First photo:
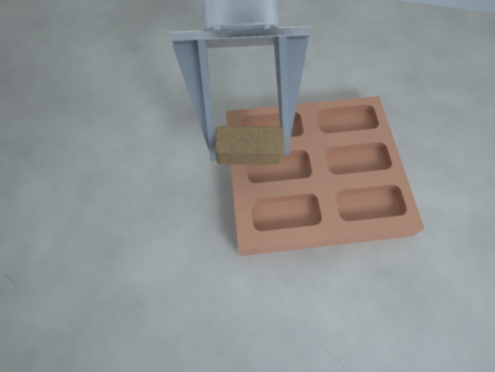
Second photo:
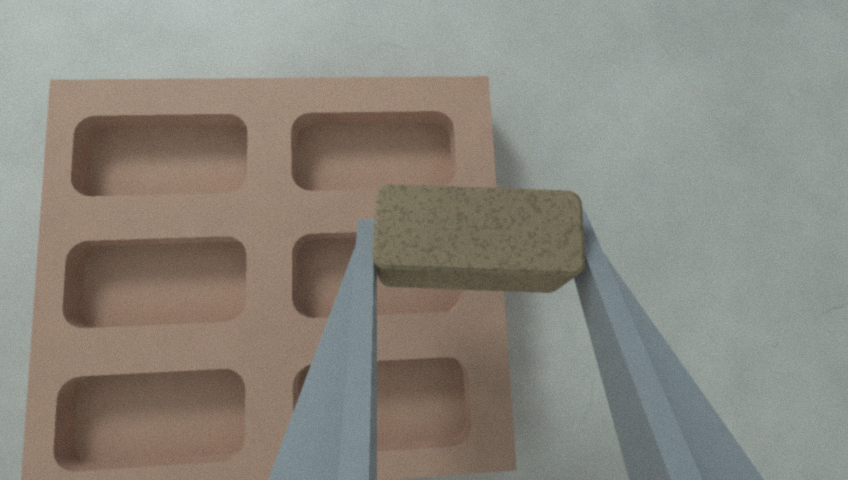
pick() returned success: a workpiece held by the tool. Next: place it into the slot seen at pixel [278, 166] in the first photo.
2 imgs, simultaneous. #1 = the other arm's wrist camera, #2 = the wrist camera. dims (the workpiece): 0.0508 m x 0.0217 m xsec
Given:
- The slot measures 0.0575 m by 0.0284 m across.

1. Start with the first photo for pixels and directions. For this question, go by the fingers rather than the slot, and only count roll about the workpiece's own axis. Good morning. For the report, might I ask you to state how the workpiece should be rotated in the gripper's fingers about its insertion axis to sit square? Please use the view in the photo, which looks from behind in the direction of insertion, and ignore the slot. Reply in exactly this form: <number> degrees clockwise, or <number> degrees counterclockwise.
5.0 degrees counterclockwise
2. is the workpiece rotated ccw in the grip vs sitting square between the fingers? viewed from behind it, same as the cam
no
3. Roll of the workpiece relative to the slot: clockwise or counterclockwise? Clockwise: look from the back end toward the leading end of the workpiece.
Clockwise
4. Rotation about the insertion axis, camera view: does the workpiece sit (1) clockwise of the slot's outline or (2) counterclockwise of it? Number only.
1
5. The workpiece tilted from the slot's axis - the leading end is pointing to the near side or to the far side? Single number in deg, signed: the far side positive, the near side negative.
6.1
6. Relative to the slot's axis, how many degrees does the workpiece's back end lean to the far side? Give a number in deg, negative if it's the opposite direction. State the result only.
-6.1
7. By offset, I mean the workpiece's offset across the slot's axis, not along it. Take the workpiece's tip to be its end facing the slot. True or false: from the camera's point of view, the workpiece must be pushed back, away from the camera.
True
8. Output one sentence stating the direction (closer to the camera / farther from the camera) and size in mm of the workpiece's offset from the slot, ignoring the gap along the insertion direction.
The workpiece is 5.3 mm closer to the camera.
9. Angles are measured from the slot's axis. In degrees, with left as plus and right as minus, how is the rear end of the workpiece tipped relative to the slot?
-4.1°
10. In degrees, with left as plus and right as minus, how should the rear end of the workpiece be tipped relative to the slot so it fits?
+4.1°
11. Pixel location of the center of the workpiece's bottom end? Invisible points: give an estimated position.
x=248, y=152
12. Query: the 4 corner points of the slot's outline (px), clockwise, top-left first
x=245, y=155, x=307, y=149, x=313, y=177, x=248, y=184
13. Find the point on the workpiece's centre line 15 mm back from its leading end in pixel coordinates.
x=249, y=144
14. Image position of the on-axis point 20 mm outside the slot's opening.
x=280, y=155
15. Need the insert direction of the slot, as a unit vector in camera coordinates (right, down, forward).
[0.01, 0.42, 0.91]
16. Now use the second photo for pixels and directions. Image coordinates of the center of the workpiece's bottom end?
x=469, y=252
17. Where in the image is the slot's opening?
x=378, y=272
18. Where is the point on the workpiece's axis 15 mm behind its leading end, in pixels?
x=475, y=238
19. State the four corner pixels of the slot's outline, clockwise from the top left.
x=291, y=234, x=459, y=228, x=464, y=311, x=292, y=318
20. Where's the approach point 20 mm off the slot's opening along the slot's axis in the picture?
x=377, y=265
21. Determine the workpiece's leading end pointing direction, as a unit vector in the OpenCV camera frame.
[-0.02, 0.28, 0.96]
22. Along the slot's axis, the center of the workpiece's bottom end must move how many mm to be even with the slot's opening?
31.7 mm
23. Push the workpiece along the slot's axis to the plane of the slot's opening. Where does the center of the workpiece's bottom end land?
x=454, y=265
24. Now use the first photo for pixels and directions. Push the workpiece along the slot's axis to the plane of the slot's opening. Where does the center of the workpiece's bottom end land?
x=249, y=170
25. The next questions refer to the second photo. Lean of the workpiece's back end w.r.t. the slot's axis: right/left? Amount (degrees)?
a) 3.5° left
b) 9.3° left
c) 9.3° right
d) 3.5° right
a
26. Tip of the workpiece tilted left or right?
Right
